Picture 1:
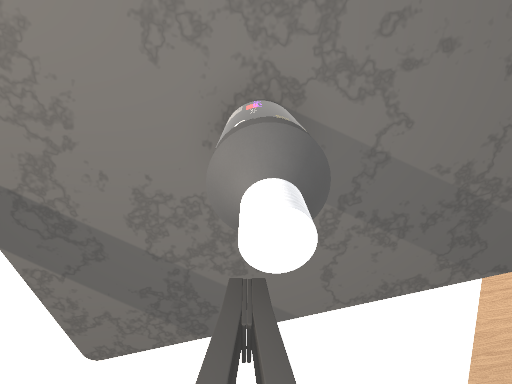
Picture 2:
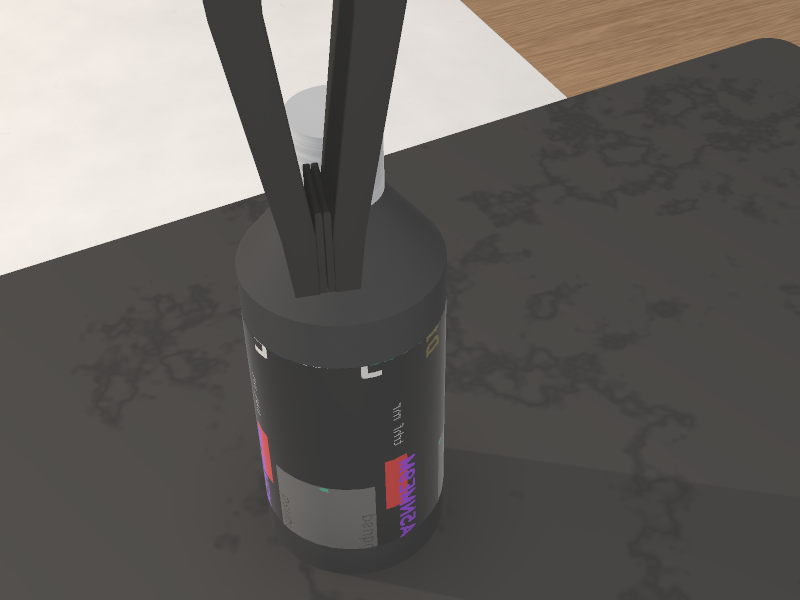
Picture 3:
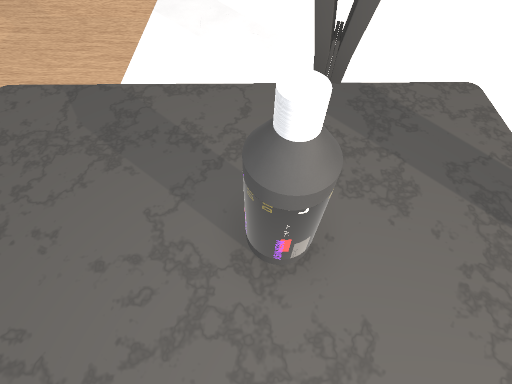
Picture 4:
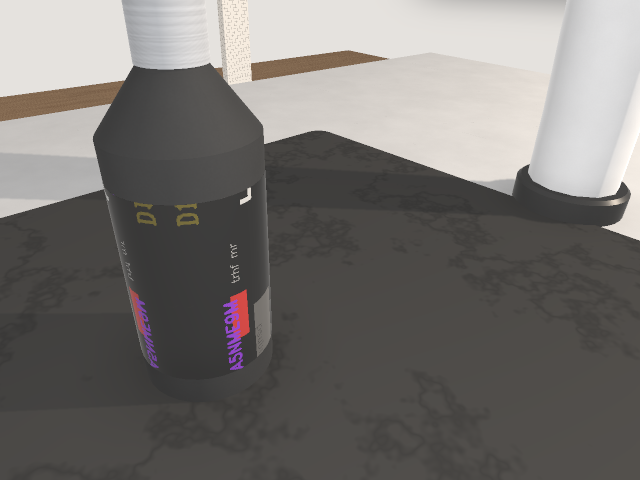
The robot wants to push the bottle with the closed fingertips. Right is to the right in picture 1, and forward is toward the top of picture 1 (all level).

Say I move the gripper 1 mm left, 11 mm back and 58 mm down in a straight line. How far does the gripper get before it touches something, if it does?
All the way
